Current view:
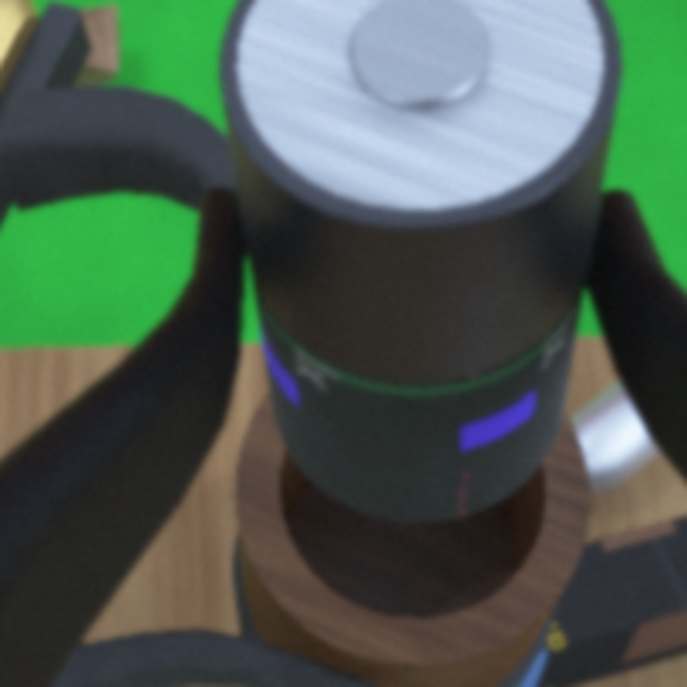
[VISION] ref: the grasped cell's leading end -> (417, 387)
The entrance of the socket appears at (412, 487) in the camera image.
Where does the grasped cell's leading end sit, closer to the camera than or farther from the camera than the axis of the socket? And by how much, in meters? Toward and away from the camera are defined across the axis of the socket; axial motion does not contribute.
farther, 0.0017 m
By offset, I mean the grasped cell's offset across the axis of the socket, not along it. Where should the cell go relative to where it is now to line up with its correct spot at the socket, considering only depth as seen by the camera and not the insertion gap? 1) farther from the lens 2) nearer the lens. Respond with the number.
2
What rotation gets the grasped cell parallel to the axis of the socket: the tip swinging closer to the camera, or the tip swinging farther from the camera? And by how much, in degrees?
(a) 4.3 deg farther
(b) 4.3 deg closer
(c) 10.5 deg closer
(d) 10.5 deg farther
a
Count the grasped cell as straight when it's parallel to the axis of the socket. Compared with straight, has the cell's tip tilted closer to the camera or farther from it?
Closer to the camera.
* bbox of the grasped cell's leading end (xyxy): [271, 260, 565, 523]
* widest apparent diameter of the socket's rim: 268 px
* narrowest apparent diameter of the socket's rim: 252 px
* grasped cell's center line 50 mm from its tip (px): (418, 132)
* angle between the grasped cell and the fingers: 56.1 deg
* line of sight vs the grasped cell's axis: 26.4 deg
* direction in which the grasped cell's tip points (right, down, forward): [0.06, 0.48, 0.88]
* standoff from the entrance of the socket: 0.0300 m
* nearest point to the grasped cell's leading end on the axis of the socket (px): (429, 404)
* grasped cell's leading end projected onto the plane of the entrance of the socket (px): (401, 471)
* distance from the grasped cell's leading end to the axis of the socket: 0.0024 m
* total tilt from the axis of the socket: 6.3 deg
